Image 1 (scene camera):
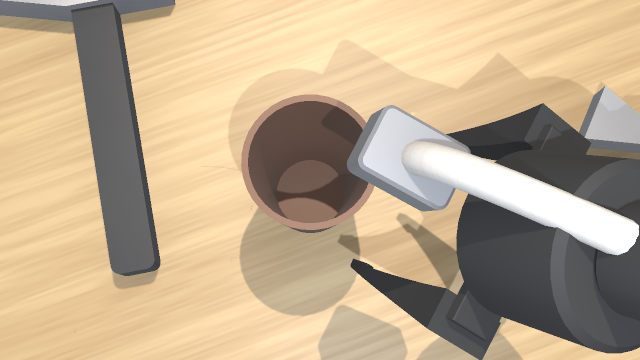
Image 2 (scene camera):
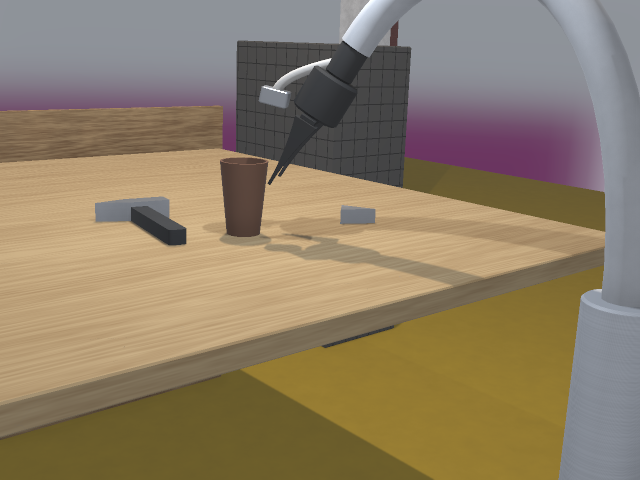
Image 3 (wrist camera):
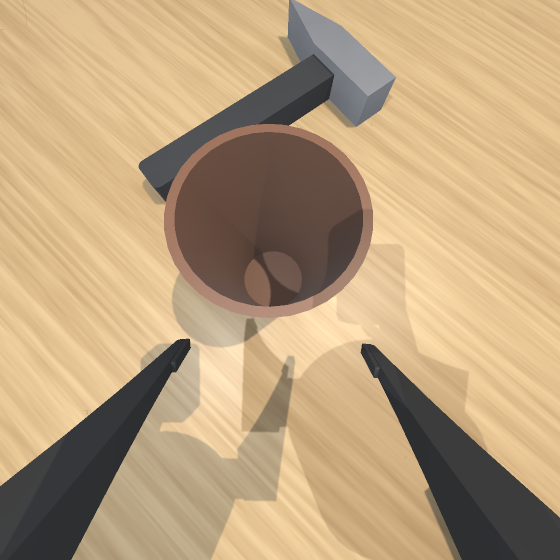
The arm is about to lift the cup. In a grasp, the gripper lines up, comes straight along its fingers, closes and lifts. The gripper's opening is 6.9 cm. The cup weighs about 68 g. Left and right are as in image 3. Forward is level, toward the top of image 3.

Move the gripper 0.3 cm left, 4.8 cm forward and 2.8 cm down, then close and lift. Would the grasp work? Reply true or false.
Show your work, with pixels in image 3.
Open fingertips: (209, 251) and (333, 254)
Their height above the table: 5.4 cm
Way in: clear.
The fingers overlap it by 6.5 cm from their tips.
Width at the pads: 6.1 cm
Once gripped, the pads press on it about 5° from head-on.
Weight: about 68 g
Center of mass: (272, 259)
The pads can hold that.
Answer: true

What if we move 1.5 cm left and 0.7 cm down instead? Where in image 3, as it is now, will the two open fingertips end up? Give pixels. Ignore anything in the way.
(161, 342) and (321, 346)

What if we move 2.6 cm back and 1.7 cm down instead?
(198, 401) and (352, 405)

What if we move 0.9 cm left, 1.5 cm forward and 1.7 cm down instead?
(184, 310) and (328, 314)

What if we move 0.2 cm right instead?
(195, 343) and (365, 347)
